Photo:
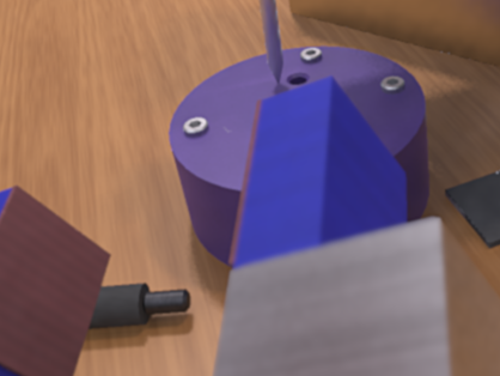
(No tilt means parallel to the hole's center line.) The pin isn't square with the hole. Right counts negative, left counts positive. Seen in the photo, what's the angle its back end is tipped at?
-2°
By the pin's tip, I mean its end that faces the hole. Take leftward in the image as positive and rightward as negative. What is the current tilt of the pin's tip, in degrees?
2°
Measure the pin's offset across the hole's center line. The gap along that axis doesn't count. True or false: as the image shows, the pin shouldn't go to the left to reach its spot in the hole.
True
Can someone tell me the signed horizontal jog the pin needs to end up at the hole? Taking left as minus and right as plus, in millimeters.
+6.0 mm
